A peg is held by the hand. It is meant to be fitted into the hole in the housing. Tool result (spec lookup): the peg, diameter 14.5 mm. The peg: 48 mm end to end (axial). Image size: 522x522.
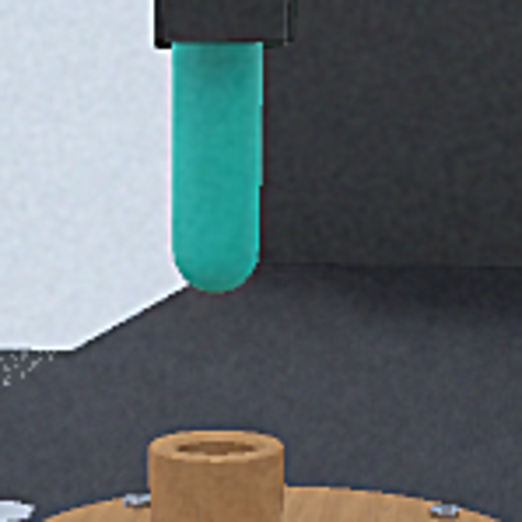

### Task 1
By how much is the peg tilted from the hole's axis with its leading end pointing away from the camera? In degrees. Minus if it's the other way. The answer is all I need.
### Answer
3

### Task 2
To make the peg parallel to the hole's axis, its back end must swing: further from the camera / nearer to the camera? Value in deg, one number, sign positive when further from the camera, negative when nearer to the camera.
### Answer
3

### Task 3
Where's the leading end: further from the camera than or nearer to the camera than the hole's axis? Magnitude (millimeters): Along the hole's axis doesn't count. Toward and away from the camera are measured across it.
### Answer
Hard to tell from this view: somewhere between 11 mm nearer and 1 mm further. A closer look or another angle would help.

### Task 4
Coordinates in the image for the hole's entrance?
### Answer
[216, 444]

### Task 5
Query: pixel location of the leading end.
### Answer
[214, 291]

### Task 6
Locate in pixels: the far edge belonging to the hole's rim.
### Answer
[216, 435]

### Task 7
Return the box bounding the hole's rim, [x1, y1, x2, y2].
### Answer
[175, 435, 258, 453]

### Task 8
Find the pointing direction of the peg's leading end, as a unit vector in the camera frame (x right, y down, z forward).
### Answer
[-0.01, 0.94, 0.33]

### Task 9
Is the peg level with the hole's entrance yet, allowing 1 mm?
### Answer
no

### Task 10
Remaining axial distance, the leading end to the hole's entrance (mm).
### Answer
28 mm

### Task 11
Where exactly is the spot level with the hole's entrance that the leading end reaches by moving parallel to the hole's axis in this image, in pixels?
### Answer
[214, 455]
